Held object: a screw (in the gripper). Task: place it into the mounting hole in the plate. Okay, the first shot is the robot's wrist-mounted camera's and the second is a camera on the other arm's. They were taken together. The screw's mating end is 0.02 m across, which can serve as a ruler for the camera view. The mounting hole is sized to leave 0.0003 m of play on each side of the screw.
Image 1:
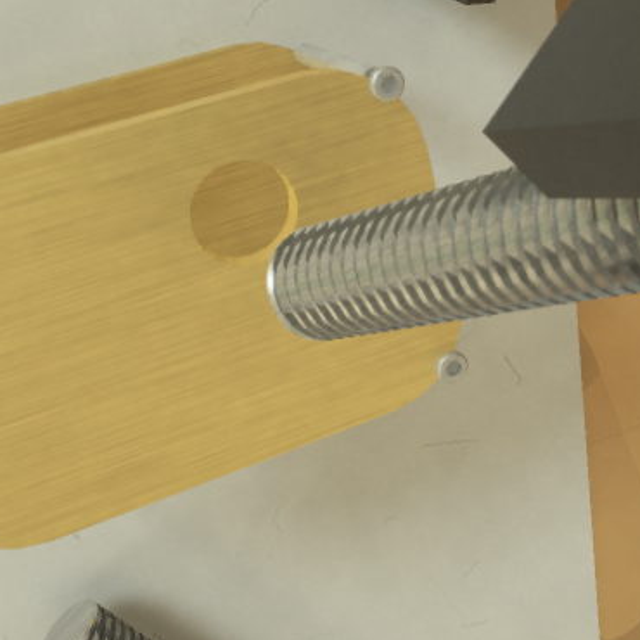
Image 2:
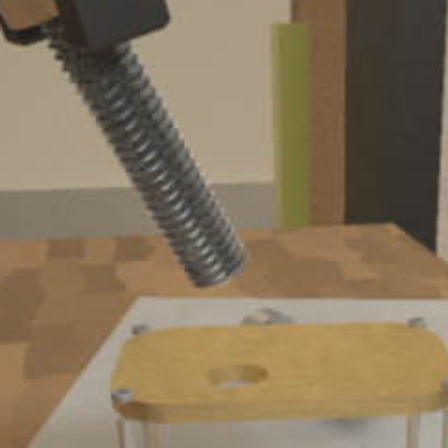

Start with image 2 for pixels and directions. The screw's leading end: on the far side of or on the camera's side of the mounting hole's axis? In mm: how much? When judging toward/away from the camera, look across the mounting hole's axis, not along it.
6.6 mm to the far side
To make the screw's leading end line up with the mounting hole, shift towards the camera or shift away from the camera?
towards
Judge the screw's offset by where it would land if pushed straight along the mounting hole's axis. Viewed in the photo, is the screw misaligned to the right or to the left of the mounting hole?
Left
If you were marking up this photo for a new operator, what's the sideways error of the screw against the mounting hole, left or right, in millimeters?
Left, 3.2 mm
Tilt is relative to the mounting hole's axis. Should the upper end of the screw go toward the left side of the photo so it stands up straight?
No
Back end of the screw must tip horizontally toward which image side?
Right
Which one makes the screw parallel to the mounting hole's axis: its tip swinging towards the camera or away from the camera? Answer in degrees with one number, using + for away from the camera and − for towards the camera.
-15.7
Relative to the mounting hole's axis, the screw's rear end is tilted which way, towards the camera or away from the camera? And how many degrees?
15.7° towards
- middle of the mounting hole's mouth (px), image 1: [244, 213]
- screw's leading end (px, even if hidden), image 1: [313, 284]
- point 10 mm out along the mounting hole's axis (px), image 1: [256, 225]
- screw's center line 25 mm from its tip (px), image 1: [404, 264]
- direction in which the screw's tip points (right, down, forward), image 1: [-0.66, 0.16, 0.74]
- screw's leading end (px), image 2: [220, 270]
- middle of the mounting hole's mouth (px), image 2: [235, 374]
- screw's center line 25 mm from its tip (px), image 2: [181, 202]
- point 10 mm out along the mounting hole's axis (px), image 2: [233, 344]
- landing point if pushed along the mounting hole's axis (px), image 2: [224, 367]
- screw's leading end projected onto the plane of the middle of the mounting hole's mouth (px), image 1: [269, 239]
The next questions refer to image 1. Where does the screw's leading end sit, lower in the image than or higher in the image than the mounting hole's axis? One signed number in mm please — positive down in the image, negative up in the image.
+5.7
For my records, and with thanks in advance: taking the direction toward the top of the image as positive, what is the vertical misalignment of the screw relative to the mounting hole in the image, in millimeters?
-5.7 mm
